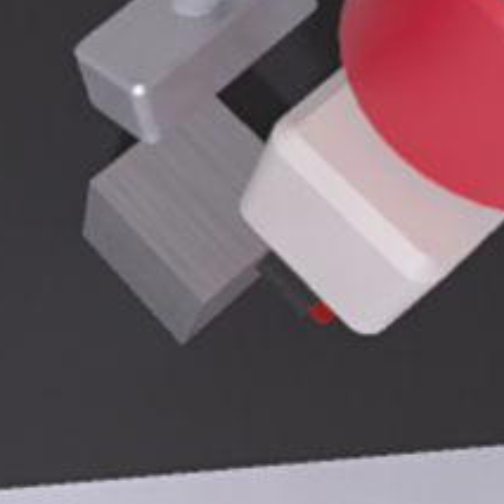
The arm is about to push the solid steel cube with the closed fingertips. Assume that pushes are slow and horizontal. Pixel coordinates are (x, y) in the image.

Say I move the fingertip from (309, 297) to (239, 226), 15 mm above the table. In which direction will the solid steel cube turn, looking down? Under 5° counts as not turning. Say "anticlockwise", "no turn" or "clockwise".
anticlockwise
